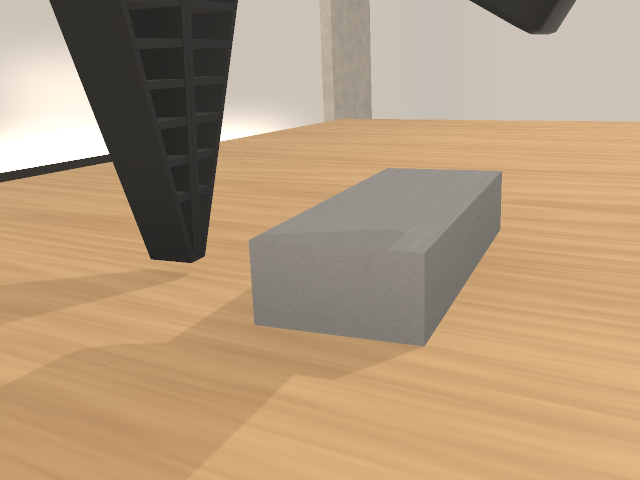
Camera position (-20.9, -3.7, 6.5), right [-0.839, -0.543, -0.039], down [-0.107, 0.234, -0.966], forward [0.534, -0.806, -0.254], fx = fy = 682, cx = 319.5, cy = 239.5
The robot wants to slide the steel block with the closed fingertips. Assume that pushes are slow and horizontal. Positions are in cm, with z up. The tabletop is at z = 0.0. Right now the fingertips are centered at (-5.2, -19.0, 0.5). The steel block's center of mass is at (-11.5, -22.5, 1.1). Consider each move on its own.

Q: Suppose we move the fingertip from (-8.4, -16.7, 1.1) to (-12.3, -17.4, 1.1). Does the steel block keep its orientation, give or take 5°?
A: No.

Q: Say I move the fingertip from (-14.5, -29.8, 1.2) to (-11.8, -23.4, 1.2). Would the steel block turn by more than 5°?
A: Yes

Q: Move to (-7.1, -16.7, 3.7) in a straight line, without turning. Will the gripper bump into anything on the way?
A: No.
